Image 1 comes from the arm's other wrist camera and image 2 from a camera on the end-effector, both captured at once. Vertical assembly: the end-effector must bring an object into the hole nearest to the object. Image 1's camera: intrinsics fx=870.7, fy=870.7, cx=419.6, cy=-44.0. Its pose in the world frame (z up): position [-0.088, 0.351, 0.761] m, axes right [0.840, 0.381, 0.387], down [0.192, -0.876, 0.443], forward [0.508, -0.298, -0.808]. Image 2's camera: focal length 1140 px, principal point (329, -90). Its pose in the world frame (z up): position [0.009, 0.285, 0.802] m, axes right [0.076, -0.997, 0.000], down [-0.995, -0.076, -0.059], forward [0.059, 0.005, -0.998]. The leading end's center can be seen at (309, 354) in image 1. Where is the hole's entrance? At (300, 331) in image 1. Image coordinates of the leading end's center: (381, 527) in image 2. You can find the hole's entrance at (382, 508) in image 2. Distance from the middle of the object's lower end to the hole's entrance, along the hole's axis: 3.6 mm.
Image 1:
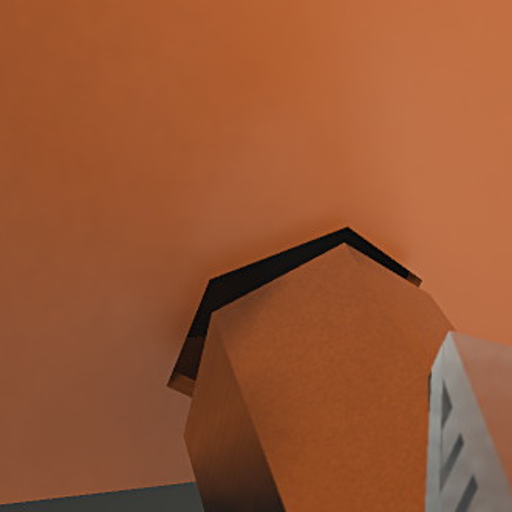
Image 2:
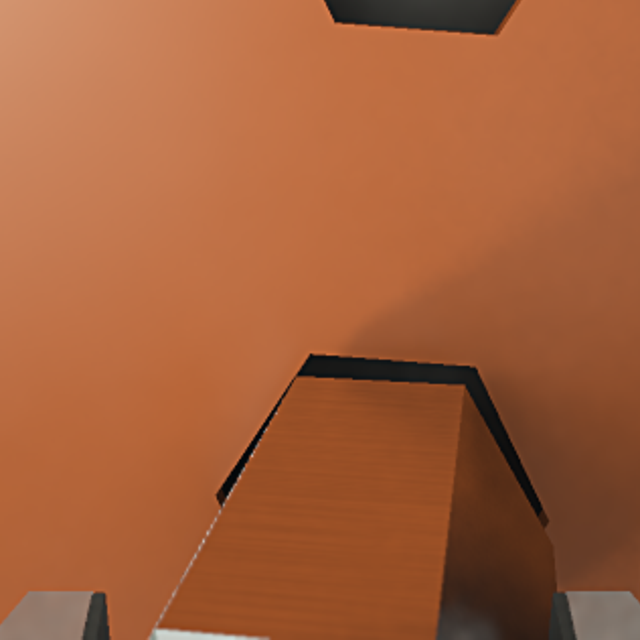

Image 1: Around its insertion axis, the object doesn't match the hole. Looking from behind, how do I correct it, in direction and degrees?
Clockwise by 4.4°

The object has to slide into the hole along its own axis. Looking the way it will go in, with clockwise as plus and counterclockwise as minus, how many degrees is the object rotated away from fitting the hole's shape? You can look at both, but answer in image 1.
-4.4°

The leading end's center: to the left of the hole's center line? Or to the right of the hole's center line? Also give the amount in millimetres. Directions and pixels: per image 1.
0 mm

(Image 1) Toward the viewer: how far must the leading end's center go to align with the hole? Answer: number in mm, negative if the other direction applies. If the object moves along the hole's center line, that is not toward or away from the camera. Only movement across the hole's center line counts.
0

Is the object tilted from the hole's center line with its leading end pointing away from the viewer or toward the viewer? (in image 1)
Away

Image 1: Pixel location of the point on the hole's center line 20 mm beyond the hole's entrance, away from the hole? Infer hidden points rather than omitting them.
(356, 490)

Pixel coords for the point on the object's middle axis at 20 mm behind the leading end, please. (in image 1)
(380, 499)

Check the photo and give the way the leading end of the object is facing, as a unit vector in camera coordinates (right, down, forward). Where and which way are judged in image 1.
[-0.44, -0.30, 0.84]

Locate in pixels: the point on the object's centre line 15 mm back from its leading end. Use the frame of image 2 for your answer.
(359, 616)

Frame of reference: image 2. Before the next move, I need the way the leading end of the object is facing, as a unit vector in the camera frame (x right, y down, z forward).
[0.16, 0.07, 0.99]

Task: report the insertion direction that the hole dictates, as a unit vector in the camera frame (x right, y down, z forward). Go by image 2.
[0.00, 0.06, 1.00]

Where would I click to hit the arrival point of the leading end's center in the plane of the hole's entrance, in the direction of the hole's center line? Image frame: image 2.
(379, 508)

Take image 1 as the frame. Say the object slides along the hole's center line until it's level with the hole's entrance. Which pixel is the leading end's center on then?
(300, 329)
